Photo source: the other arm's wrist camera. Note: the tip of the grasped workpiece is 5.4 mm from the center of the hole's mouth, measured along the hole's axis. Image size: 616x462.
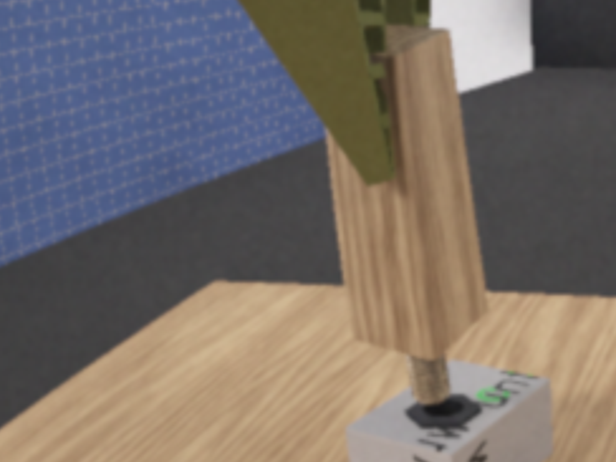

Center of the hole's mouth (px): (443, 407)
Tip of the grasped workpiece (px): (431, 393)
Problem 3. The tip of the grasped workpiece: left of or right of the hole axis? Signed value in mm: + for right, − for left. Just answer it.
-2.6
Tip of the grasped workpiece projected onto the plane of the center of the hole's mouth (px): (433, 412)
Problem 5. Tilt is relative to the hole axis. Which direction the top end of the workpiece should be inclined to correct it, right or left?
It should be inclined to the right.
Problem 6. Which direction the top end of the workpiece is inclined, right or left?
It is inclined to the left.
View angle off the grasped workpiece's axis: 55 deg
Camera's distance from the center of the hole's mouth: 25.6 cm
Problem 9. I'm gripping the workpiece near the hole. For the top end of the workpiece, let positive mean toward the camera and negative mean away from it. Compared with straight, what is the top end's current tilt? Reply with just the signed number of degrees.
11
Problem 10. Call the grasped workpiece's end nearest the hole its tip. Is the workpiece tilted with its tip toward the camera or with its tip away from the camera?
It's tilted 11° with its tip away from the camera.
